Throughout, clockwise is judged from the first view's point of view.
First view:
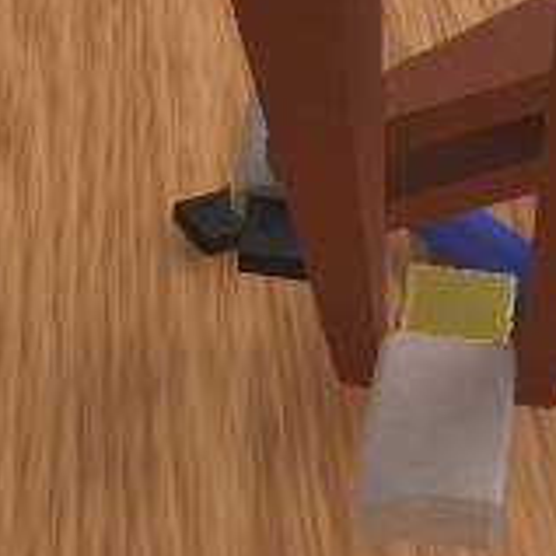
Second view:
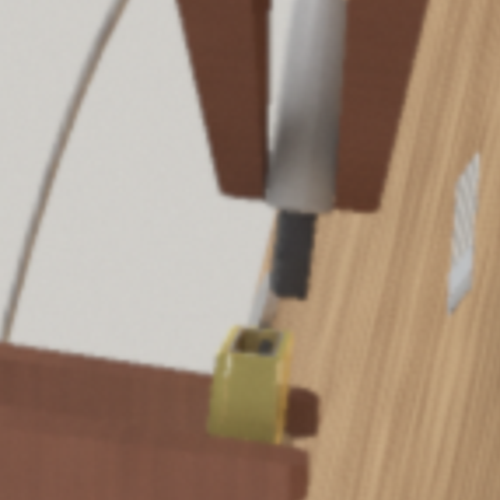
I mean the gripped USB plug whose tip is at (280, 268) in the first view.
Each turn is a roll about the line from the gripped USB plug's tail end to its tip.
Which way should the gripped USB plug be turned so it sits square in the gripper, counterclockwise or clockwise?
Counterclockwise
